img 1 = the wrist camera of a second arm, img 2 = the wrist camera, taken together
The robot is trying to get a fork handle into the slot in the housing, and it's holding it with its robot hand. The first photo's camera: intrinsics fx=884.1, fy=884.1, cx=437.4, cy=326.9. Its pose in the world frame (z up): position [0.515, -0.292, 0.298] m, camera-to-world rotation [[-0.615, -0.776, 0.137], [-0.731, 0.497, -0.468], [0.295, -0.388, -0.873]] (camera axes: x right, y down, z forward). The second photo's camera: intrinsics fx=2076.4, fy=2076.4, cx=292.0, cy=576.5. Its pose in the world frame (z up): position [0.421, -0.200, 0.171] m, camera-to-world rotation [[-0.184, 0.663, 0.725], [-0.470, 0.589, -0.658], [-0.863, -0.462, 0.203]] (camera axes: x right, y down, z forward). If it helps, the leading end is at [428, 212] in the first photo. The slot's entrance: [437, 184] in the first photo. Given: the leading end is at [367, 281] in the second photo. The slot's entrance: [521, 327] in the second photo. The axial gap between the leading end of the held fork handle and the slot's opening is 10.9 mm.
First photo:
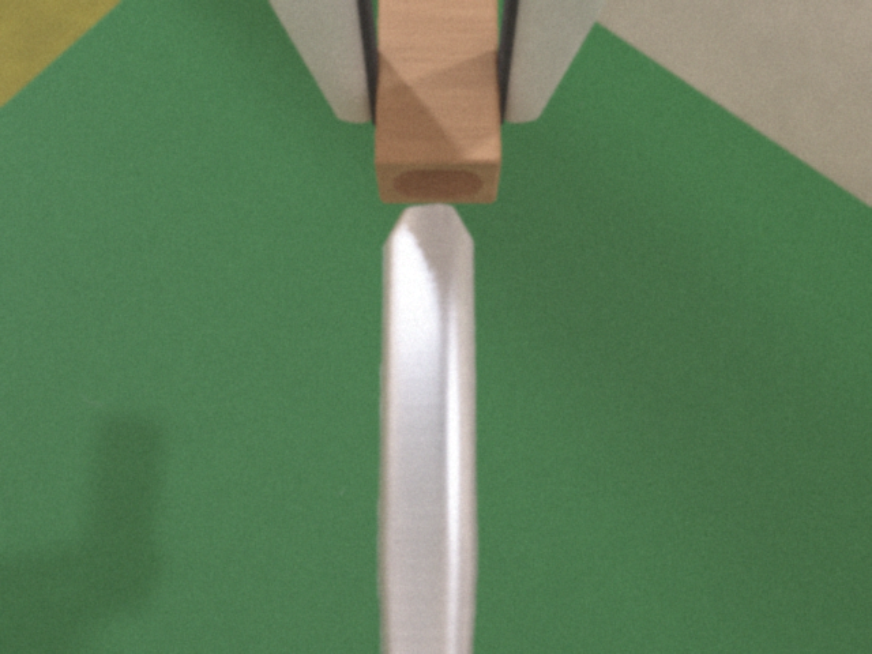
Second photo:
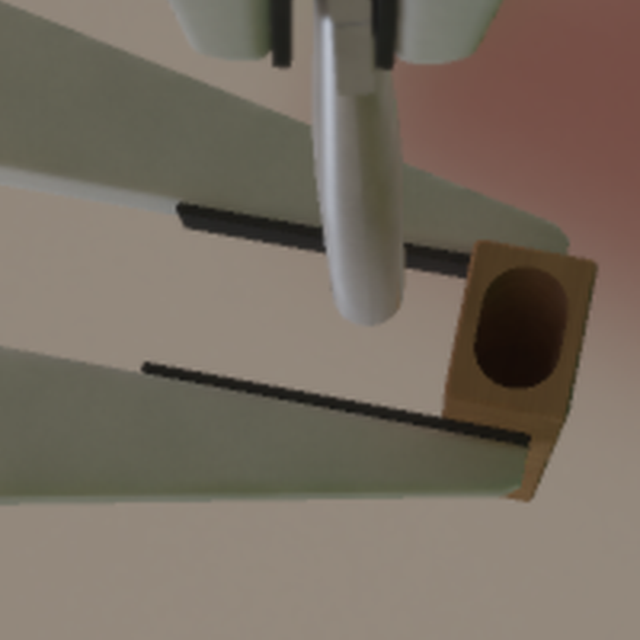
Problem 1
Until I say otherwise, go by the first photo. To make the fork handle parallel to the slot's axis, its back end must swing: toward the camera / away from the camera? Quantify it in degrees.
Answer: 0 degrees
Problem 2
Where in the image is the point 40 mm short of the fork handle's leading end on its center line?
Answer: [427, 583]
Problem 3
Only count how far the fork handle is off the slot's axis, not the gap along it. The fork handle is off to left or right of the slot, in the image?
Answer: Left
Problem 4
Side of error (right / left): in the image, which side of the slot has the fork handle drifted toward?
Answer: Left
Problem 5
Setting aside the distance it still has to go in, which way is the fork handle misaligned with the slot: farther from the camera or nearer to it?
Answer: Nearer
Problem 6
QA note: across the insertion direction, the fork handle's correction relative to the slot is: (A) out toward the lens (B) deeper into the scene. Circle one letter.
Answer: B
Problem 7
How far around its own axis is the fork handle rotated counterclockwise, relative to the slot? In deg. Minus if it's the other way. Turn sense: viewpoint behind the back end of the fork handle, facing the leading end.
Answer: 16
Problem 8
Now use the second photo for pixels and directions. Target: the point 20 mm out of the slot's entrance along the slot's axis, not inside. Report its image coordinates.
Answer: [534, 275]
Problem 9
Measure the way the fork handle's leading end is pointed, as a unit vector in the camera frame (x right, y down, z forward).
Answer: [0.05, 0.11, 0.99]
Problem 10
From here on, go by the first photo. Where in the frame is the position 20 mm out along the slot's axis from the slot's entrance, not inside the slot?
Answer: [437, 329]
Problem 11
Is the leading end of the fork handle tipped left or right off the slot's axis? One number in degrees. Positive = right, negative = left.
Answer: 0
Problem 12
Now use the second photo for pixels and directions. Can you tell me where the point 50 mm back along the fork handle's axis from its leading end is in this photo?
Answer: [353, 97]
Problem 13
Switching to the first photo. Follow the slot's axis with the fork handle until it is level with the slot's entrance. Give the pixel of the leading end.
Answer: [428, 126]
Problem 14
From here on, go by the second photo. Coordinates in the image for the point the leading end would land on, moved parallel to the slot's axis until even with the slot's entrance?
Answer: [369, 309]
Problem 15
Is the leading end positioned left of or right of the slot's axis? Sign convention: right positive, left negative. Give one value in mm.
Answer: -14.6
